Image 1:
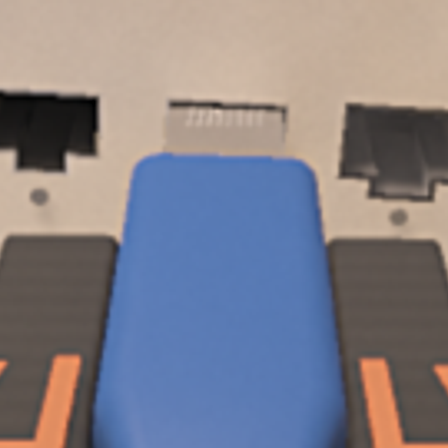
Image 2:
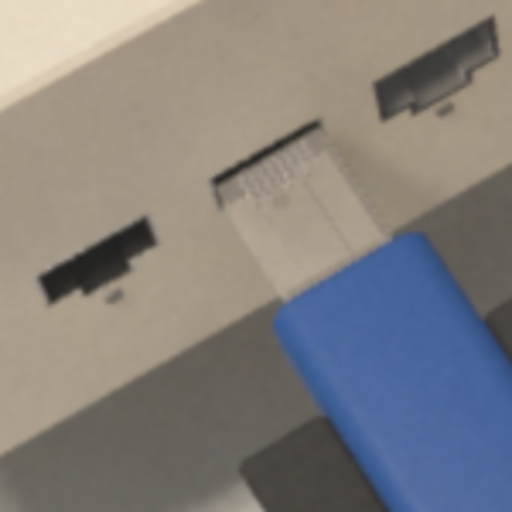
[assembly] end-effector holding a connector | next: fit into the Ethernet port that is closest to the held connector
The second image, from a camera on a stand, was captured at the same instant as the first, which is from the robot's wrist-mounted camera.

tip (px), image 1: [224, 136]
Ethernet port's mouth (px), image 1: [225, 134]
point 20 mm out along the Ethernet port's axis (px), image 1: [223, 233]
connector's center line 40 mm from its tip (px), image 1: [220, 376]
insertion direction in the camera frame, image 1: [-0.01, -0.34, 0.94]
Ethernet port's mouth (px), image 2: [269, 163]
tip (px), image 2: [272, 169]
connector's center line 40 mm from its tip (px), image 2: [486, 495]
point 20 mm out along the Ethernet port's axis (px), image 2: [375, 324]
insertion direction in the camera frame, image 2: [-0.54, -0.81, 0.23]
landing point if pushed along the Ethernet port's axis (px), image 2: [268, 164]
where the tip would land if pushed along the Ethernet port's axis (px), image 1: [224, 133]

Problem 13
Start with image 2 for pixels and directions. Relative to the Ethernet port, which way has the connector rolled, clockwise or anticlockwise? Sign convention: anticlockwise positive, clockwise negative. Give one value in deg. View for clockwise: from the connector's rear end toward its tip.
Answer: 2
